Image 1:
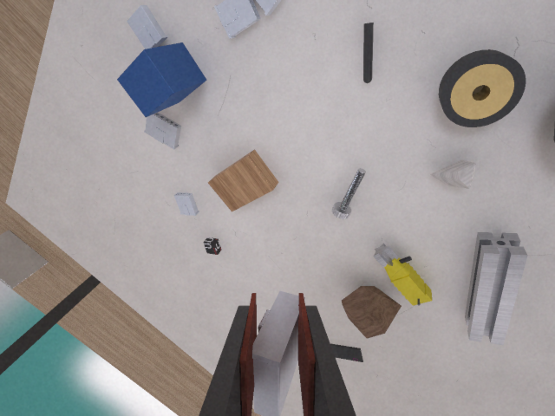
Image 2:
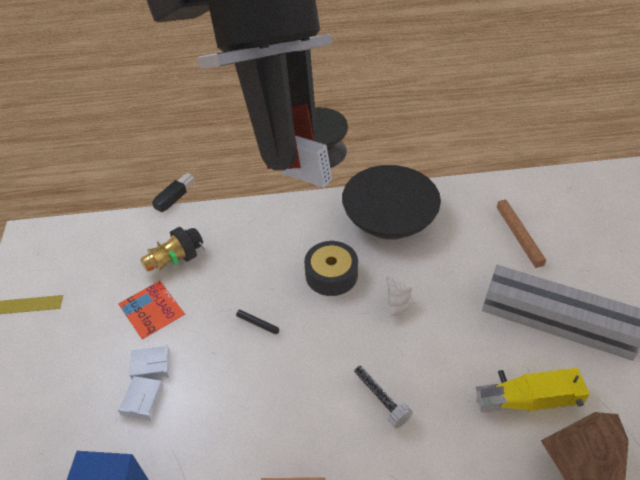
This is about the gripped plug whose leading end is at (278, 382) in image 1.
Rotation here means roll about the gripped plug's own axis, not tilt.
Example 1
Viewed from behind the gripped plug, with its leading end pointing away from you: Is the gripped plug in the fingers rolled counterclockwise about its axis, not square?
no
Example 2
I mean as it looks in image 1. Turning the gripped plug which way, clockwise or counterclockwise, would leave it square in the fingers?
counterclockwise
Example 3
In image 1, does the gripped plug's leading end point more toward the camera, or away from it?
away
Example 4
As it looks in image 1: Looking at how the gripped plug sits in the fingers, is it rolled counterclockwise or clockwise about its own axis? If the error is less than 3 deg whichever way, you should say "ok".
clockwise
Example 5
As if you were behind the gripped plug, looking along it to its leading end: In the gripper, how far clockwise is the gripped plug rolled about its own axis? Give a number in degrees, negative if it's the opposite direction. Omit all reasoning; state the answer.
19.8
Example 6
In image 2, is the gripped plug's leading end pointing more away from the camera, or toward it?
toward
